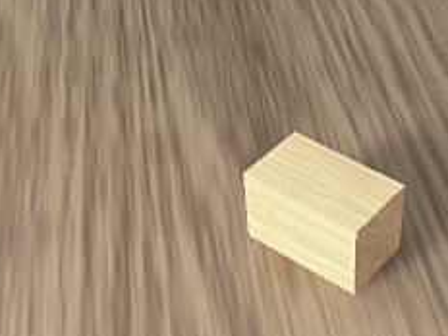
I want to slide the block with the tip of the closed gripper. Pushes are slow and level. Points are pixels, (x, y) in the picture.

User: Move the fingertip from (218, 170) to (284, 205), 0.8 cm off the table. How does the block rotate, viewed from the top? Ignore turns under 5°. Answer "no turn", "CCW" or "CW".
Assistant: no turn

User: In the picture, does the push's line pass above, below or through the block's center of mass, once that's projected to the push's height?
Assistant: Through it

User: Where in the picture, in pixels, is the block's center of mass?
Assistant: (323, 211)

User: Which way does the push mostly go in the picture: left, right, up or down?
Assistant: right
